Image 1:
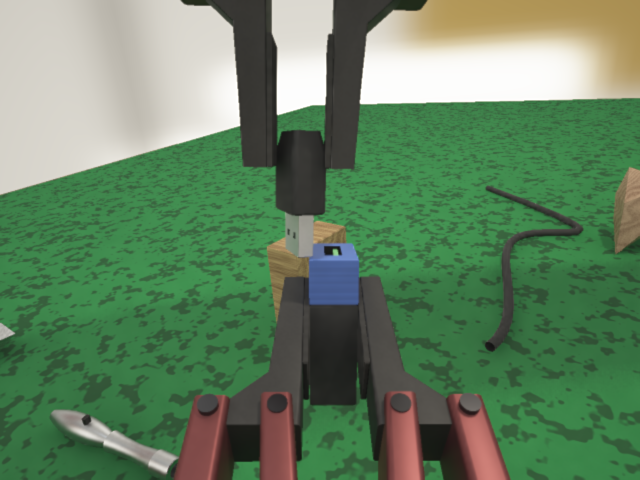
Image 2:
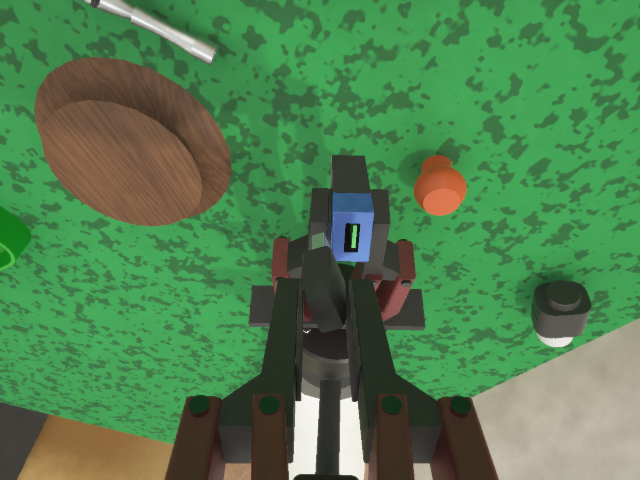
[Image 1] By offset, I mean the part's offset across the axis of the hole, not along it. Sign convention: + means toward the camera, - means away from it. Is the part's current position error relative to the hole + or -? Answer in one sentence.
The error is +.
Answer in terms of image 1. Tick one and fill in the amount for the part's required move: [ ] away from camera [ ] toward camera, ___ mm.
Away from camera, 3.7 mm
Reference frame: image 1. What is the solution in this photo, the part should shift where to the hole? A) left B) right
B
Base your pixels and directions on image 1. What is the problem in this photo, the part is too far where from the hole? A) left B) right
A
